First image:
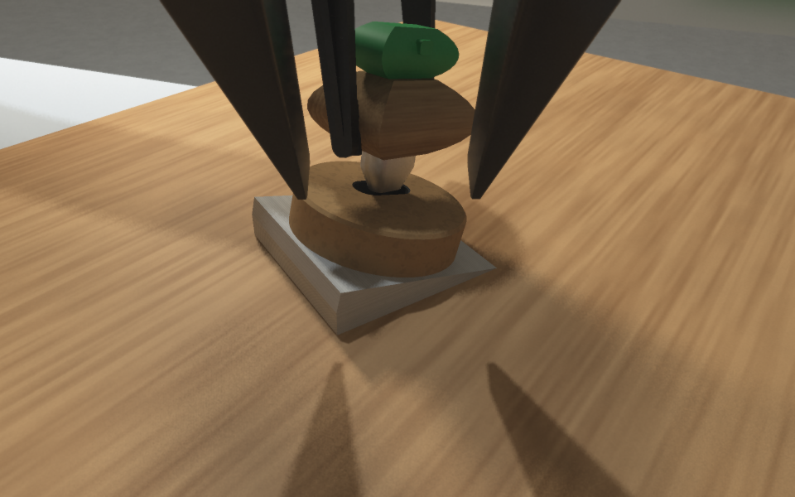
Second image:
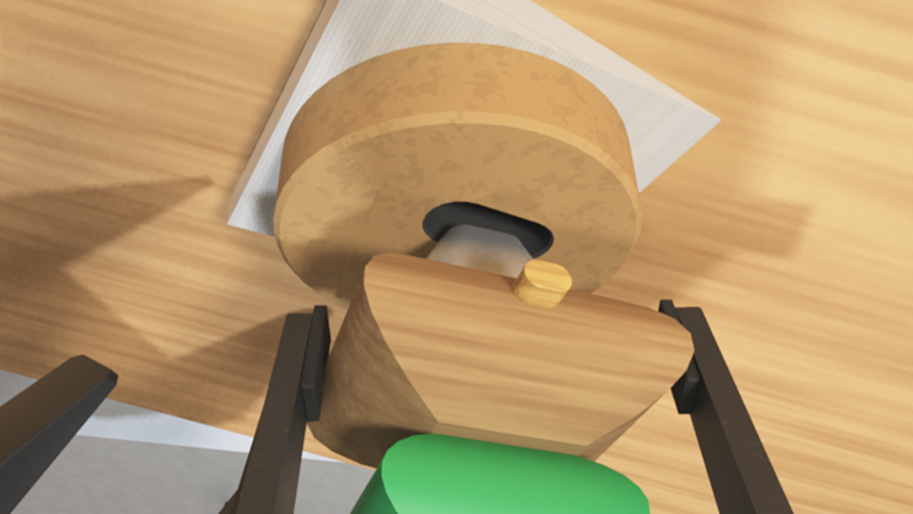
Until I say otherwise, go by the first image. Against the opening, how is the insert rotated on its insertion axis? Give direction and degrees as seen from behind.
Anticlockwise 9°
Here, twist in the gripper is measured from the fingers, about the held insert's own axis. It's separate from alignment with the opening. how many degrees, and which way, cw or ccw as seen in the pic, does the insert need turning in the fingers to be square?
19° ccw
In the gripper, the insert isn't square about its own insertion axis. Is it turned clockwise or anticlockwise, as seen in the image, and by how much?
clockwise, 19°
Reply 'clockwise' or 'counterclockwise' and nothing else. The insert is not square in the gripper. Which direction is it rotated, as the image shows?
clockwise
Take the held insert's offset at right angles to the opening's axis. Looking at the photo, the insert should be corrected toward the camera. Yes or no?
No
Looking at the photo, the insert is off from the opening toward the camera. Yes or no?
Yes
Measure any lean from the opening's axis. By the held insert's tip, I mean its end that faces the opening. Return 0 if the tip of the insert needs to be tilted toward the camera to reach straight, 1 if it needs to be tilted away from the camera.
1
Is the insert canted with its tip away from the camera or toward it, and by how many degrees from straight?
Tip toward the camera, 2°
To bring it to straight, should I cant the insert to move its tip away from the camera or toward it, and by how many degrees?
Tip away from the camera, 2°
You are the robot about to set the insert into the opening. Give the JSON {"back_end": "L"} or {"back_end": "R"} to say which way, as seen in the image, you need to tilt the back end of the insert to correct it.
{"back_end": "R"}
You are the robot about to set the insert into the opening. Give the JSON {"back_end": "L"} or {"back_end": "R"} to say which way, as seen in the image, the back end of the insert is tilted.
{"back_end": "L"}
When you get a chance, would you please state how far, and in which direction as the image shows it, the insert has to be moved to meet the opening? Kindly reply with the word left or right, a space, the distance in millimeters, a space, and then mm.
left 1 mm
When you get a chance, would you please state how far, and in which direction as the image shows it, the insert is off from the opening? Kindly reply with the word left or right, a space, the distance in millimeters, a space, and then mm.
right 1 mm
